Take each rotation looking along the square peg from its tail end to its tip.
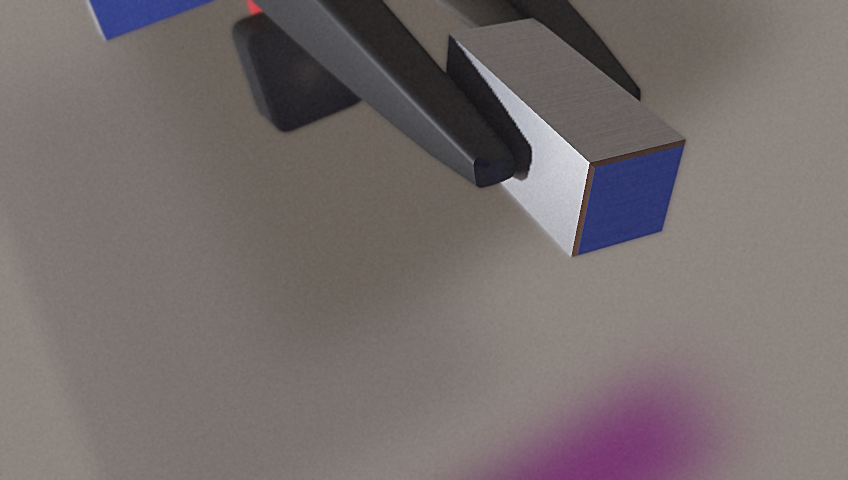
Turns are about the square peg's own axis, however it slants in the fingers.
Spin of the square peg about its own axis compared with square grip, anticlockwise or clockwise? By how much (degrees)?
anticlockwise, 13 deg
